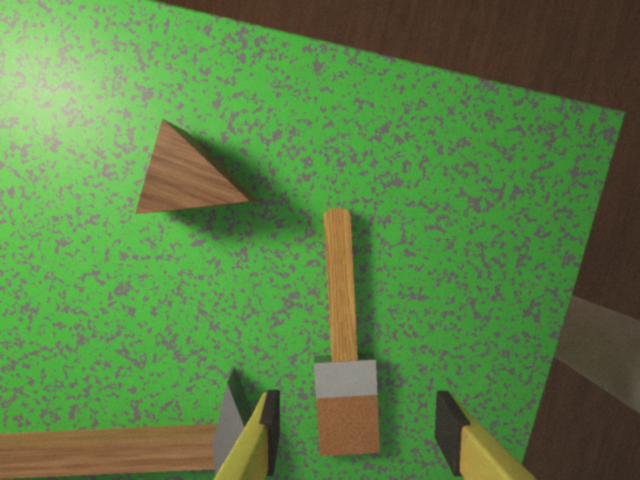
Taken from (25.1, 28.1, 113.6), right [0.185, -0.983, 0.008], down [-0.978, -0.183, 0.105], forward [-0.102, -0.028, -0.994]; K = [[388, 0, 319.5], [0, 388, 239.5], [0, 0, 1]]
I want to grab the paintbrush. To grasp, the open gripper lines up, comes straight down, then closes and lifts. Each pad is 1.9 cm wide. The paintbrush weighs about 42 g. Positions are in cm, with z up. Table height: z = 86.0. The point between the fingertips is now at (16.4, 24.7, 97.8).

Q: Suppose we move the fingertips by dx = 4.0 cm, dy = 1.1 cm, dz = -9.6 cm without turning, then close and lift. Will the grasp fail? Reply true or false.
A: true

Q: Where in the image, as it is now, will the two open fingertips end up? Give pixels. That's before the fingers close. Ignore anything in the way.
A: (287, 275) and (388, 276)
